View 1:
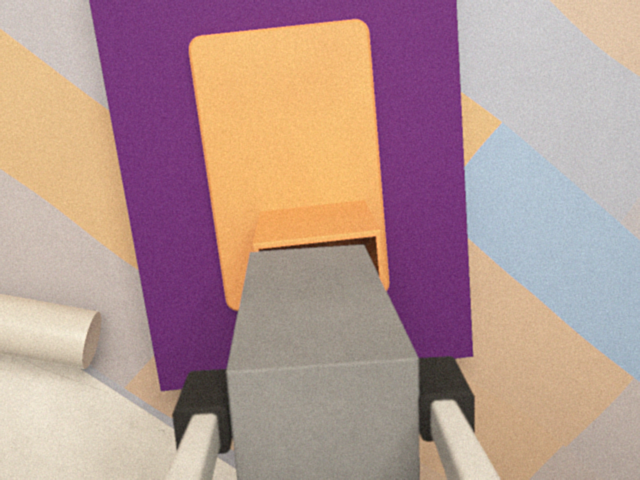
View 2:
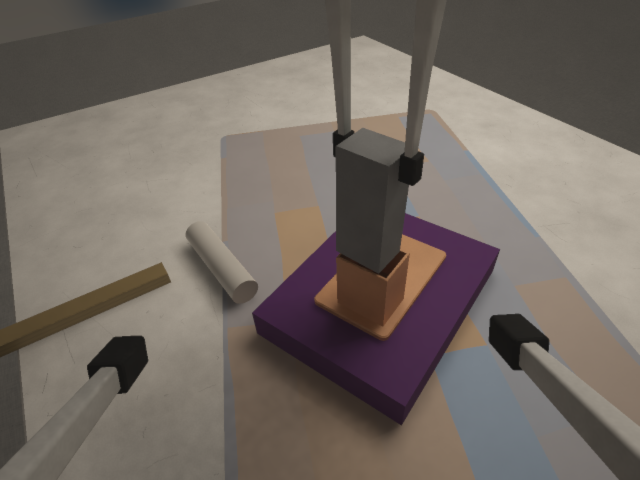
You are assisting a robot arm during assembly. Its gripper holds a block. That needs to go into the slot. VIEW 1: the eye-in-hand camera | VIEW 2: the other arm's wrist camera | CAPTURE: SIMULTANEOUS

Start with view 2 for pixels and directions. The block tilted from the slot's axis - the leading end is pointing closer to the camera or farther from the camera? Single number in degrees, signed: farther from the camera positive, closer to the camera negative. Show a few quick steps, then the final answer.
Leading end at [367, 251]
50 mm back along its center line: [372, 184]
If it were straight, that would be at [370, 184]
The difference has a component of 0.4 px closer to the camera
At about 1.09 px/mm, that's 0.4 / 1.09 = 0.4 mm
Its tail end leans asin(0.4 / 50) = 0° that way
Answer: 0

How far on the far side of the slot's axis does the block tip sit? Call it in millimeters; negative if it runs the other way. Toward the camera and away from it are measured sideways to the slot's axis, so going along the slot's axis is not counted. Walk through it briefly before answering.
View 2: leading end at [367, 251], slot at [372, 254]
View 1: leading end at [309, 288], slot at [321, 284]
Let g be the gap along the axis, d the offset away from view 2's camera, and s the offset to the right in view 2
s ≈ -3.2 mm
In view 2 it looks 2.1 mm out along the axis: 0.71 g + 0.7 d + 0.01 s = 2.1
In view 1 it looks 0.6 mm out along the axis: 0.32 g - 0.83 d - 0.45 s = 0.6
Solving: g = 1.5 mm, d = 1.6 mm
Answer: 1.6

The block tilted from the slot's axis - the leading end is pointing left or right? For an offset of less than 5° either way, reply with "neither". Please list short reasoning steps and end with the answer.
Leading end at [367, 251]
50 mm back along its center line: [372, 184]
If it were straight, that would be at [370, 184]
The difference has a component of 1.7 px right
At about 1.89 px/mm, that's 1.7 / 1.89 = 0.9 mm
Its tail end leans asin(0.9 / 50) = 1° that way, so its leading end points left
Answer: neither
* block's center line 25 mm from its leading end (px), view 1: [313, 321]
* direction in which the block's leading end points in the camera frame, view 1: [-0.06, -0.25, 0.97]
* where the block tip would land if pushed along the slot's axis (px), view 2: [367, 252]
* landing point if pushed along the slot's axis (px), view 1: [309, 287]

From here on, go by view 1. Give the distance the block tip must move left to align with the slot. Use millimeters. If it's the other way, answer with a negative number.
-3.6

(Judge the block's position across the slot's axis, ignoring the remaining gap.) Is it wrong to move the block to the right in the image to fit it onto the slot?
No
